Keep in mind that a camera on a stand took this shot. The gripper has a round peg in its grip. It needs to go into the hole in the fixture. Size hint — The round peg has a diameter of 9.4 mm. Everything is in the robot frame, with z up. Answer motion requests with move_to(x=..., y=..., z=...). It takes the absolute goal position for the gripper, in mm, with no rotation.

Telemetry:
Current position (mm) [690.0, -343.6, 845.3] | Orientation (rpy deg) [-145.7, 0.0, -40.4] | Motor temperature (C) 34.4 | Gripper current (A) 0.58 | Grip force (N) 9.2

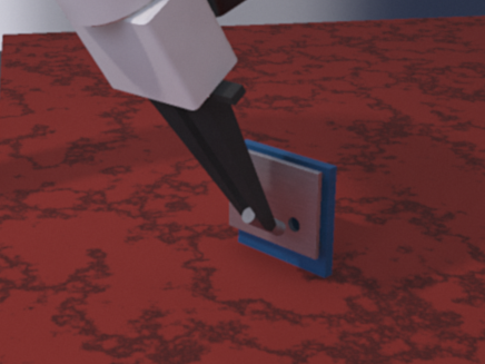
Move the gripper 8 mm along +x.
move_to(x=698.0, y=-343.6, z=845.3)
